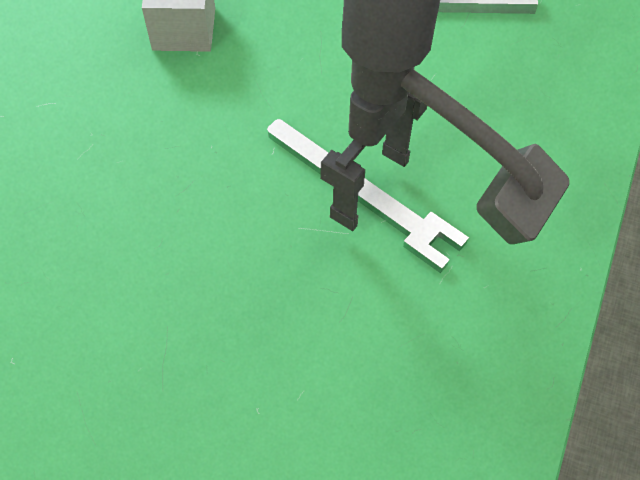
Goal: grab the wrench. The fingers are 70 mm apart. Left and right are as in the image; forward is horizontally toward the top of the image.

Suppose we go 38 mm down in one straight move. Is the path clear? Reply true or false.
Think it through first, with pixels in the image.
Path of the gripper's tip: (369, 189) to (367, 212)
Height above the table: 17 mm to -21 mm
After 17 mm, a finger hits the table at (355, 235).
Answer: false
